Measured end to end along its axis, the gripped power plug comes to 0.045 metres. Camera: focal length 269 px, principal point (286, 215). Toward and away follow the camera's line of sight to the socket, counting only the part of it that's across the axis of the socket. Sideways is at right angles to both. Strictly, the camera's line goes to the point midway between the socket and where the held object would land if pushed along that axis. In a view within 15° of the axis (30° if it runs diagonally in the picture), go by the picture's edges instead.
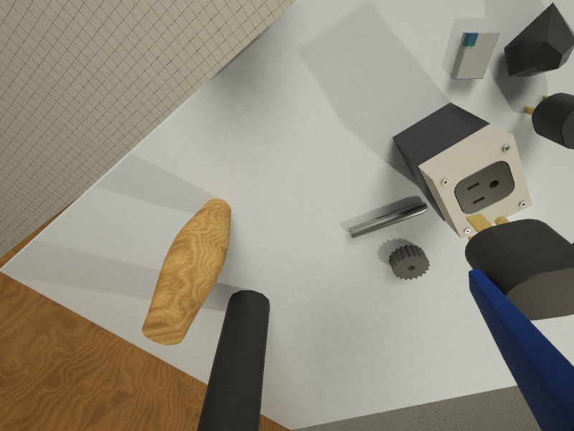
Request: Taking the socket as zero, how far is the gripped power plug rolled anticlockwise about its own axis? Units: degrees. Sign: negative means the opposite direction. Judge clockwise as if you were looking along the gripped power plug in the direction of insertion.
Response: -14
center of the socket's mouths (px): (484, 189)
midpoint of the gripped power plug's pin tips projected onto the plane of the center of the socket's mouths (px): (440, 182)
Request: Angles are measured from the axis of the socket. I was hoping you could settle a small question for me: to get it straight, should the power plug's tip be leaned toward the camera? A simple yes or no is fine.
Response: Yes
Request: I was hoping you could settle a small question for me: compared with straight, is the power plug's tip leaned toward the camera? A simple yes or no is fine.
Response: No
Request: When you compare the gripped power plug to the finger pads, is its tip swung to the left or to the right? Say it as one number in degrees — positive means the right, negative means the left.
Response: 6
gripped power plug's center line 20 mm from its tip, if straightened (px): (515, 250)
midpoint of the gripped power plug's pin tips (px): (485, 223)
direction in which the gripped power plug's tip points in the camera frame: [0.09, -0.54, 0.83]
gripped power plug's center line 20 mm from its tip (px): (510, 250)
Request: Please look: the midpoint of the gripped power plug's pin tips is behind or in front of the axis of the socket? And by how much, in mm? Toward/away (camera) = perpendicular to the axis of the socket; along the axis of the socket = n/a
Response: in front, 27.4 mm
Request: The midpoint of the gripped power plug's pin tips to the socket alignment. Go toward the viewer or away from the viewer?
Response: away
